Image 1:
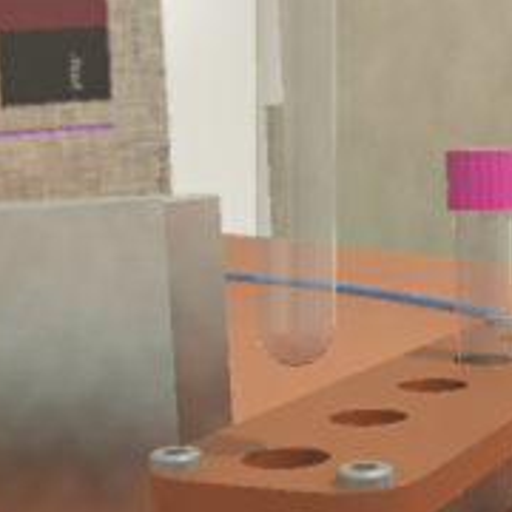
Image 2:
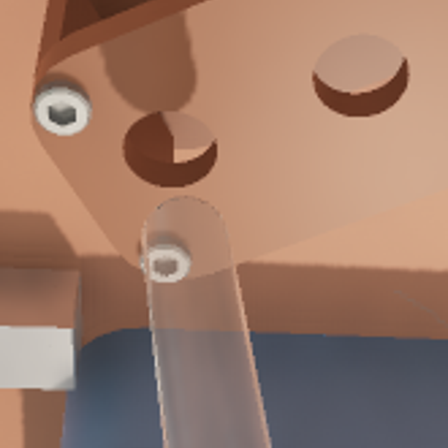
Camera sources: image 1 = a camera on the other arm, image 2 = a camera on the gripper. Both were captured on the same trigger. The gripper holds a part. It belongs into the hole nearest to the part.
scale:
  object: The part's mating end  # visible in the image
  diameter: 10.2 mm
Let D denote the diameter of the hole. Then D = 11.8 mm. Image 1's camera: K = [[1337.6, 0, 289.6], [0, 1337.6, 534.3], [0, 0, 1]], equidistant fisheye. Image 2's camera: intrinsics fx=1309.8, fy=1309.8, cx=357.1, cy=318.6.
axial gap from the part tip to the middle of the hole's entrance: 12.1 mm
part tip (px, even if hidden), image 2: (181, 215)
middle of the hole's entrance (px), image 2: (170, 150)
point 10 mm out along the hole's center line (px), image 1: (281, 382)
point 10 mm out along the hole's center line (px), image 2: (168, 199)
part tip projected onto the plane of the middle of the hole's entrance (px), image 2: (183, 155)
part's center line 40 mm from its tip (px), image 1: (295, 56)
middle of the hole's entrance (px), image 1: (285, 458)
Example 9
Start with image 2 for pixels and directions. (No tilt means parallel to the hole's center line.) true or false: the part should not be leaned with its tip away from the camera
true
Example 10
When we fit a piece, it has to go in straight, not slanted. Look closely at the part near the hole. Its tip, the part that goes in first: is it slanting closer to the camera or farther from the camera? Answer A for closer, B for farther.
B
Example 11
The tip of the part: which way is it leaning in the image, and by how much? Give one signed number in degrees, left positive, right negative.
6.0°
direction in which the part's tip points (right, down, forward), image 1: [0.00, 0.98, 0.18]
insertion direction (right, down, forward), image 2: [-0.08, -0.68, 0.73]
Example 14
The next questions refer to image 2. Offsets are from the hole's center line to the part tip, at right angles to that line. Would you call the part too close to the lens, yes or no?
No
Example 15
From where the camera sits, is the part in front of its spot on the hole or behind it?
behind
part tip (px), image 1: (295, 365)
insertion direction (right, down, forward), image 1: [0.05, 0.95, 0.29]
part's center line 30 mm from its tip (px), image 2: (207, 382)
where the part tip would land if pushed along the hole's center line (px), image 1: (299, 456)
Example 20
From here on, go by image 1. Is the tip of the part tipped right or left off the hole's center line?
left
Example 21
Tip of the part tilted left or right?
Left
